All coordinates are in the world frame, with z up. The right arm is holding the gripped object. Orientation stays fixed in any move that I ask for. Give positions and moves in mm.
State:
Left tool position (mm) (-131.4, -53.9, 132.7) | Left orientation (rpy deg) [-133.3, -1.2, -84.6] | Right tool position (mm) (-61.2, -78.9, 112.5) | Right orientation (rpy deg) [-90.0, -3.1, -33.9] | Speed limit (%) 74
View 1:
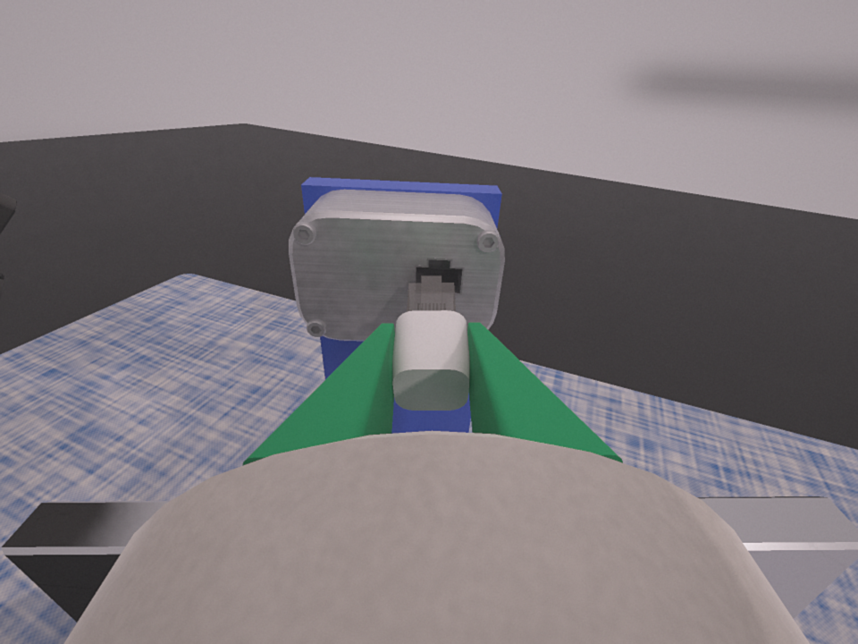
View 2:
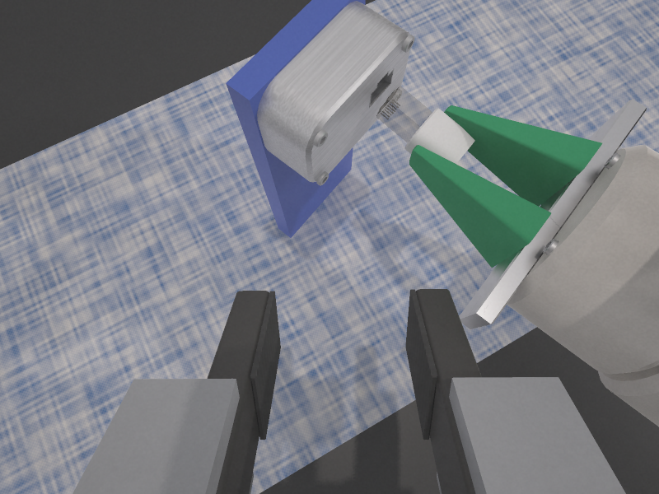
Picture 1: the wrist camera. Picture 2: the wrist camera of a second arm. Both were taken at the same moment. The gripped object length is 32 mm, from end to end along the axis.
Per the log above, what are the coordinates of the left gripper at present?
(-131.4, -53.9, 132.7)
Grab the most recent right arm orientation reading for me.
[-90.0, -3.1, -33.9]
